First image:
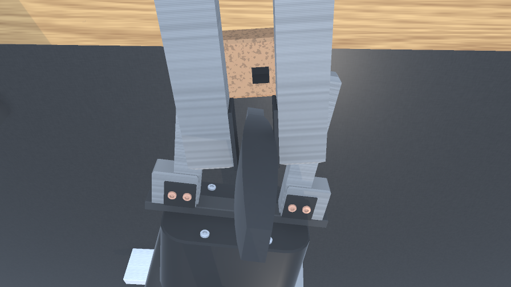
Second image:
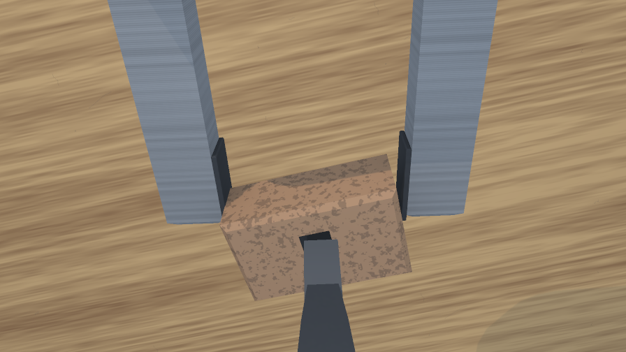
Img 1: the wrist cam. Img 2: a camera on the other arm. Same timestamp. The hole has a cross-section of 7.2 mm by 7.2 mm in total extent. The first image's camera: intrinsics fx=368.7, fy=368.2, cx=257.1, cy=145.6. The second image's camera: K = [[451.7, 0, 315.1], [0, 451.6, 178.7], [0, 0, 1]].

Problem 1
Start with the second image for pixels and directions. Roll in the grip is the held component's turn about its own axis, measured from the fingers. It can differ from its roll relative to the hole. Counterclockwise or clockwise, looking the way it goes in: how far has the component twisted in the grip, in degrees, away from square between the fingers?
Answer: clockwise, 12 degrees

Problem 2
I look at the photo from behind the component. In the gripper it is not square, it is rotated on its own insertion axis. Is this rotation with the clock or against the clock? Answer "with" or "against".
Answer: with

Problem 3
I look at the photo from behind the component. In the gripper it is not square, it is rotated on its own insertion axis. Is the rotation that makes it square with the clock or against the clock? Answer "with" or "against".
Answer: against

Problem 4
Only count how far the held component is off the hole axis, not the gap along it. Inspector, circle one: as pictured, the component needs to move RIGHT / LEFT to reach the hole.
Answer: Left

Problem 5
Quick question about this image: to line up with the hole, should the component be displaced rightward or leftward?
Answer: It should be displaced leftward.

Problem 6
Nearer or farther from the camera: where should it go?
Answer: farther

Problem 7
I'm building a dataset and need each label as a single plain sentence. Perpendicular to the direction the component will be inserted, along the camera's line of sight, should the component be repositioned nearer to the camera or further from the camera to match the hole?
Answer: It should be repositioned further from the camera.

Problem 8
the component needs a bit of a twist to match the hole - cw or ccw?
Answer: ccw

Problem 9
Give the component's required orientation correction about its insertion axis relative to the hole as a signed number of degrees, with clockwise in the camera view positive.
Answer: -12°

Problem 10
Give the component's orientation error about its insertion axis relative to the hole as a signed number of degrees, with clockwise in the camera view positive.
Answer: 12°

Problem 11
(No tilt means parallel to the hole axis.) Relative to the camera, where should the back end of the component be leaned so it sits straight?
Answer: Toward the camera
